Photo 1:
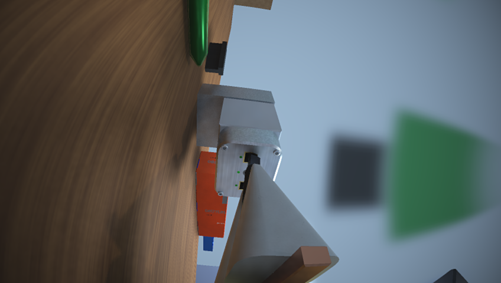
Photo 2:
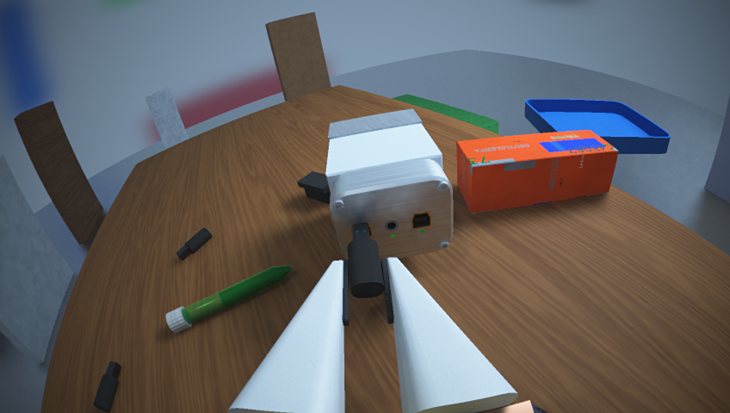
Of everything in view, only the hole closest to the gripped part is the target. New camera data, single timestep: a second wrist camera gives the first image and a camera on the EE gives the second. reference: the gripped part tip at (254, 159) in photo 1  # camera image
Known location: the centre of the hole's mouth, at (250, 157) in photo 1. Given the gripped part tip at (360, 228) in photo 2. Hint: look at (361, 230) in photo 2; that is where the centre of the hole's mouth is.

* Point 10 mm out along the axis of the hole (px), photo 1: (250, 167)
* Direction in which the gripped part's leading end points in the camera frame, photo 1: [0.05, -0.58, 0.81]
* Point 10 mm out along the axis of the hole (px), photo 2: (362, 244)
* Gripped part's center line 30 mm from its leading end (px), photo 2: (366, 277)
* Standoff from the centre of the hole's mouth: 1.8 mm
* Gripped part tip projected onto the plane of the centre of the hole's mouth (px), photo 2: (360, 226)
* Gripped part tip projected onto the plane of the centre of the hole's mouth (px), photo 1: (254, 157)
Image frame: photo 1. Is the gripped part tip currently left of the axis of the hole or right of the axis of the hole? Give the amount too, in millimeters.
Right, 2.9 mm
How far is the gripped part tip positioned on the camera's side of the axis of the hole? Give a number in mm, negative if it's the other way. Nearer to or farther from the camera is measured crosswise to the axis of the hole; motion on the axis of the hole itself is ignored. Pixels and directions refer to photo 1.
-0.3
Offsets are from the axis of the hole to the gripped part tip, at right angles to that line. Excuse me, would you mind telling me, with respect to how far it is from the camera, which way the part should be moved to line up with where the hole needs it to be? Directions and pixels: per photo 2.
Farther from the camera
